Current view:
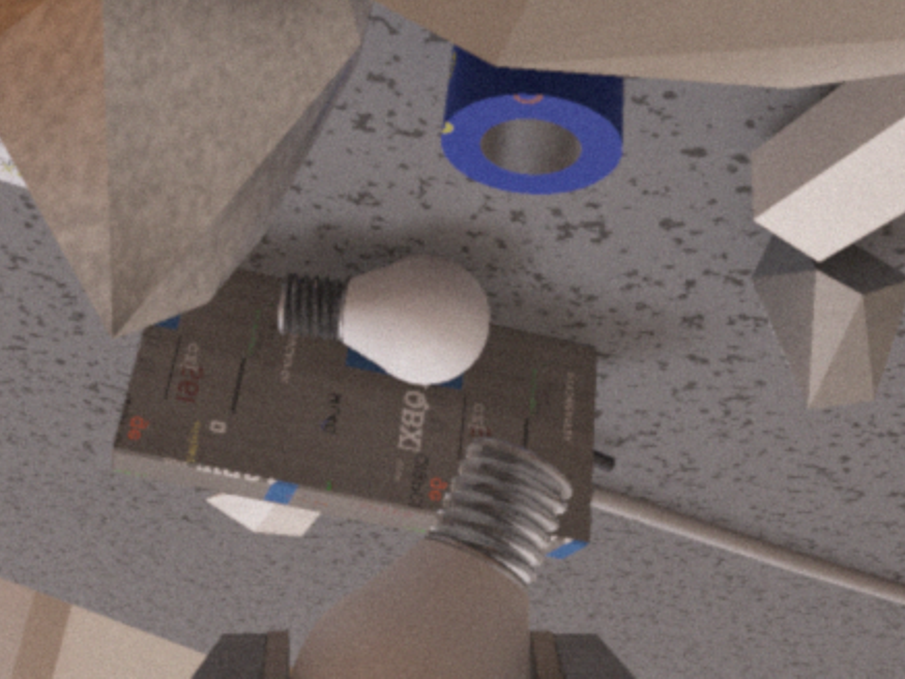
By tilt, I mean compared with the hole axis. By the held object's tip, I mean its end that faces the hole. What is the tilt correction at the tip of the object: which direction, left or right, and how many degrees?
Left, 20°
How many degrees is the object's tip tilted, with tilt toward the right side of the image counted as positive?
20°
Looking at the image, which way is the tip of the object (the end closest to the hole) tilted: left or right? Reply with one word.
right
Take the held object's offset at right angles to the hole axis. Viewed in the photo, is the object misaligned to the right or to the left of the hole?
Right
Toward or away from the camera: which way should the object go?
Away from the camera
